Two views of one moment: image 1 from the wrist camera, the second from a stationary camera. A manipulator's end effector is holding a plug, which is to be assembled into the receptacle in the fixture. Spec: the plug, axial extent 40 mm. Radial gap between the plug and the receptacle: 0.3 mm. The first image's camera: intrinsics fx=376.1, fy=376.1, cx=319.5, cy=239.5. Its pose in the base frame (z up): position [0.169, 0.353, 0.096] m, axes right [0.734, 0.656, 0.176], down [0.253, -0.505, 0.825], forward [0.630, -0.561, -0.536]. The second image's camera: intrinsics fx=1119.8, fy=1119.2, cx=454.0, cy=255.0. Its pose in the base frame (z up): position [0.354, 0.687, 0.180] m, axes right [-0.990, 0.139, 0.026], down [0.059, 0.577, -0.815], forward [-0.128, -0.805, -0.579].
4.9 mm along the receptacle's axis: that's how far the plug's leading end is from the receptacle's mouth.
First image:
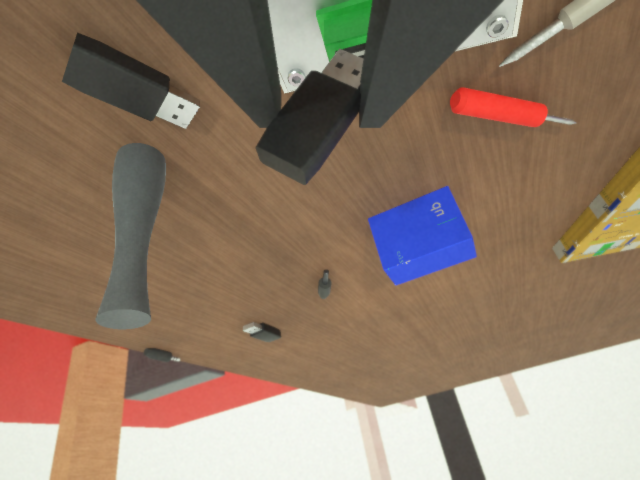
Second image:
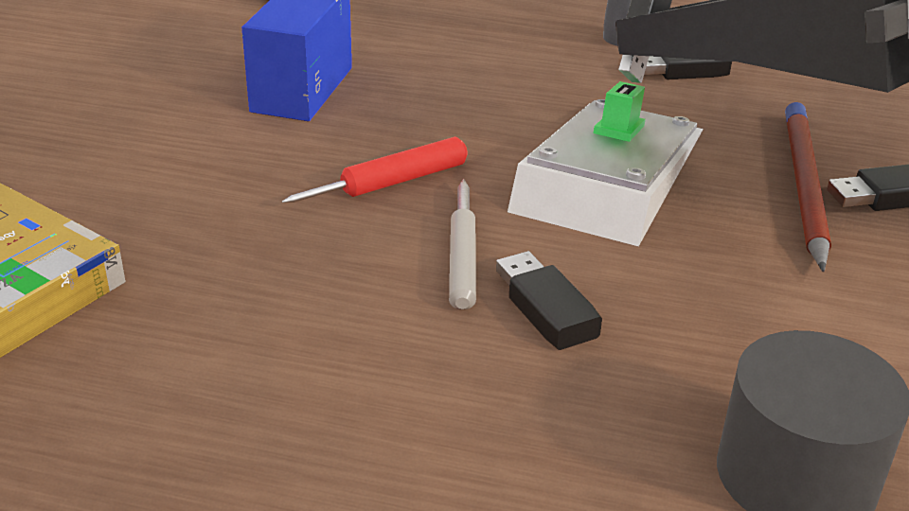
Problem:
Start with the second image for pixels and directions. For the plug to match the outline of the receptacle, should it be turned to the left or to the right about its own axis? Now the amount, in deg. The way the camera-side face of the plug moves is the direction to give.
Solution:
right, 16 degrees
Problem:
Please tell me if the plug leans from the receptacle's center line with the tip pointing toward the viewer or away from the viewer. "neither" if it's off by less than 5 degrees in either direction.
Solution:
toward
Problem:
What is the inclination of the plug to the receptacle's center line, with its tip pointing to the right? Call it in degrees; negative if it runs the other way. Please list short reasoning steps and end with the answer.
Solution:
Tip at (630, 76)
20 mm back along its center line: (644, 26)
If it were straight, that would be at (639, 23)
The difference has a component of 5.6 px to the right
At about 2.75 px/mm, that's 5.6 / 2.75 = 2.0 mm
Its rear end leans asin(2.0 / 20) = 6° that way, so its tip points to the left
Final answer: -6
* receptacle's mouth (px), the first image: (356, 53)
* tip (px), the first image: (357, 61)
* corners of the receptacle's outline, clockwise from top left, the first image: (334, 51), (376, 39), (379, 55), (338, 65)
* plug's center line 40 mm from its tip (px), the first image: (281, 165)
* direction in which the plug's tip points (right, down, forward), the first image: [0.52, -0.81, 0.27]
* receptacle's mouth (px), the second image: (626, 89)
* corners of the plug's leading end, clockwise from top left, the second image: (618, 70), (629, 71), (641, 83), (631, 82)
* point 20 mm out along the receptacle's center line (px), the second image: (635, 36)
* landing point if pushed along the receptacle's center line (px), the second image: (627, 89)
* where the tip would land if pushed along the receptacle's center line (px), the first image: (356, 51)
